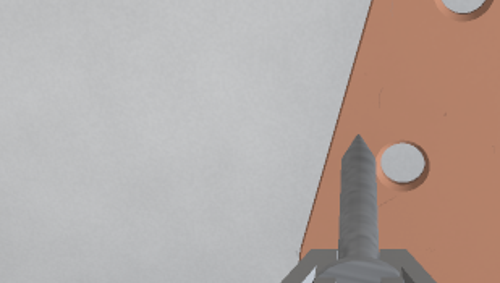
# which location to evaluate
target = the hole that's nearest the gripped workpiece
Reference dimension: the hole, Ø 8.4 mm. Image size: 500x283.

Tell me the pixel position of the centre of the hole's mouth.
(402, 166)
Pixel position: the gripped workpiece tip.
(358, 136)
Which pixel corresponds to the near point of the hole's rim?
(406, 145)
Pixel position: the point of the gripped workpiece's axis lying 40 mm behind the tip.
(358, 280)
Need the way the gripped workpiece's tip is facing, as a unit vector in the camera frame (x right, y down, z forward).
[0.00, -0.66, 0.75]
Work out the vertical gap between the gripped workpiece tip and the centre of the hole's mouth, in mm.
1 mm
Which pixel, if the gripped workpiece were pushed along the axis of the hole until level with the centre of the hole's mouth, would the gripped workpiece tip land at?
(359, 133)
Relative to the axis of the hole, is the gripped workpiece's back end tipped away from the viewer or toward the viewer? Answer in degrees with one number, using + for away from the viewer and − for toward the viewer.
+9
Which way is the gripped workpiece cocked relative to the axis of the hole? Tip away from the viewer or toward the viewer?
toward
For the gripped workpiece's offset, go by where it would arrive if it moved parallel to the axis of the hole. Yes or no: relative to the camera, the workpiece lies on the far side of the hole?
No
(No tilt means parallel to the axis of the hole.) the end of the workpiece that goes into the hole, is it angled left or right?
left
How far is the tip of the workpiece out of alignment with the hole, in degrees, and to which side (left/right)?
7 degrees, left
